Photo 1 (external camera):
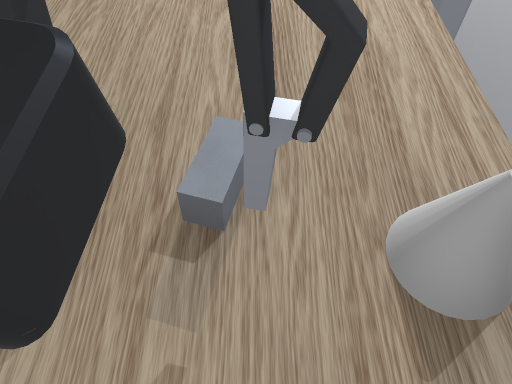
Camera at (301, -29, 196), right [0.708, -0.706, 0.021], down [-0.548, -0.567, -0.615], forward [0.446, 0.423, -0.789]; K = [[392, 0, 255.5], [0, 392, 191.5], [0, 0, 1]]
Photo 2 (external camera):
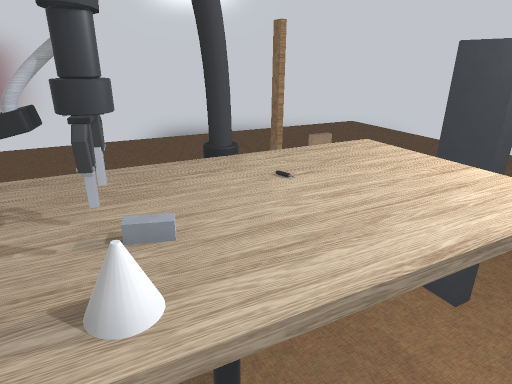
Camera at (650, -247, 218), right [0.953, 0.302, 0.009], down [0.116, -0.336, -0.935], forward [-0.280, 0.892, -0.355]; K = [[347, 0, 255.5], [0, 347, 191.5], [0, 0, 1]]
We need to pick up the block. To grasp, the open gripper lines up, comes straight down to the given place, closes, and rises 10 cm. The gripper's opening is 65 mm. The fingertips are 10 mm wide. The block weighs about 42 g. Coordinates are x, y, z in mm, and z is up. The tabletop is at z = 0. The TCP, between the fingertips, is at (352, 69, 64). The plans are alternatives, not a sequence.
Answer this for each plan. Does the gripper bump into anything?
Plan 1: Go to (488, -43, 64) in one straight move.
Yes.
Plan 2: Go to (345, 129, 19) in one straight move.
Yes.
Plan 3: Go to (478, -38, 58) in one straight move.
Yes.
